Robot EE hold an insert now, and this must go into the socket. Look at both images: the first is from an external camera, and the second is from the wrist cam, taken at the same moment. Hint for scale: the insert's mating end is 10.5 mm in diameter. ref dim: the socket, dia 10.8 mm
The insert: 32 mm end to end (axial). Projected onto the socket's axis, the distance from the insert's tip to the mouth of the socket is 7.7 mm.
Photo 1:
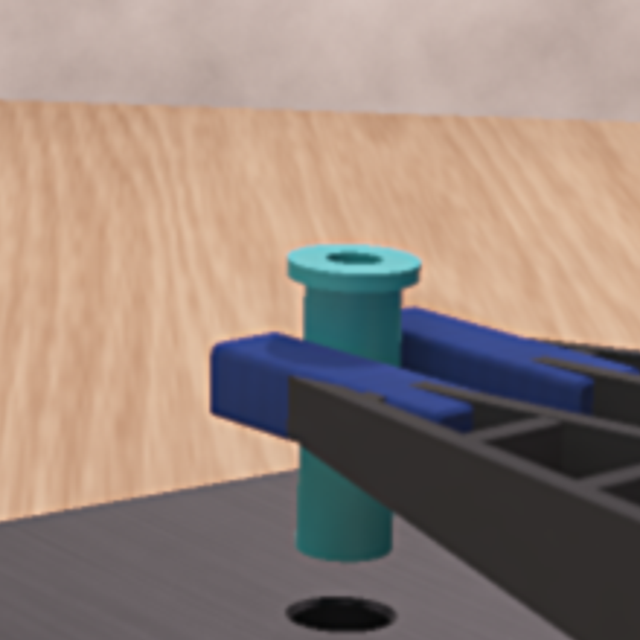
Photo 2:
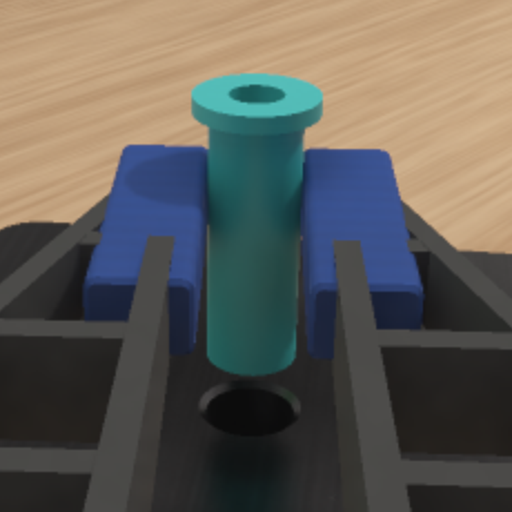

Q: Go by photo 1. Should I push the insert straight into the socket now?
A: Yes. It's lined up and straight, so slide it straight in.
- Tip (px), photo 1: x=343, y=547
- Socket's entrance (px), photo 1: x=341, y=614
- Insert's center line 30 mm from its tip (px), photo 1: x=353, y=277
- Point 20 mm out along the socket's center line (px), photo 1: x=347, y=438
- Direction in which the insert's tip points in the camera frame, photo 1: [-0.06, 0.95, 0.31]
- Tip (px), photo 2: x=251, y=352
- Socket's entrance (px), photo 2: x=249, y=407
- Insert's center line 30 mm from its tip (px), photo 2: x=256, y=112
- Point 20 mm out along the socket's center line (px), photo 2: x=253, y=259
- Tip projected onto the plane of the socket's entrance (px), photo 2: x=249, y=407
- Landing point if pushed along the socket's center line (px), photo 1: x=341, y=614
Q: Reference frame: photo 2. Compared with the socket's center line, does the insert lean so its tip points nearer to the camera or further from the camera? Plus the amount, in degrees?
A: 0°
